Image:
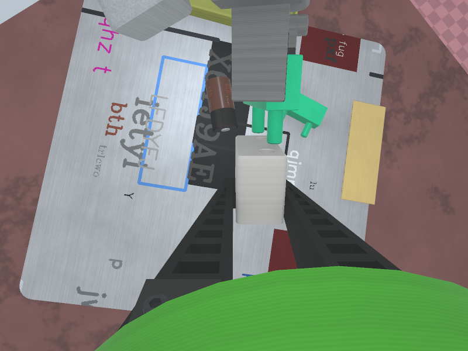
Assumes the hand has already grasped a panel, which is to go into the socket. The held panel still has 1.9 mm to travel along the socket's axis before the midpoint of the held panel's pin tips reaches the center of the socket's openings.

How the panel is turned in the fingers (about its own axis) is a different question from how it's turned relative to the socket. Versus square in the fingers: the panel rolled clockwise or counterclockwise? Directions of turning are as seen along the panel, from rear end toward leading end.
counterclockwise
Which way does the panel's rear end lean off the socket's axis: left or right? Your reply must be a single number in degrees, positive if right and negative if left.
0
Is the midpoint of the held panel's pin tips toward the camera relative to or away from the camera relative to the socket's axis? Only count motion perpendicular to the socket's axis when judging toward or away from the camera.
away
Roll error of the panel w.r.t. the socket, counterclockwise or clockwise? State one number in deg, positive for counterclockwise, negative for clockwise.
10
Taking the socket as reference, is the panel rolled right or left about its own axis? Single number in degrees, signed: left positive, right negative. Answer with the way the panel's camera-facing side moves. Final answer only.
-10
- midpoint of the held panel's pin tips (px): (265, 137)
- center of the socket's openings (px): (263, 143)
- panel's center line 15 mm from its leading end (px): (266, 108)
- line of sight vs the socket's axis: 78 degrees
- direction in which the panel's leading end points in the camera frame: [0.00, 0.95, 0.32]
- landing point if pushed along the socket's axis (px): (265, 140)
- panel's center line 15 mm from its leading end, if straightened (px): (266, 108)
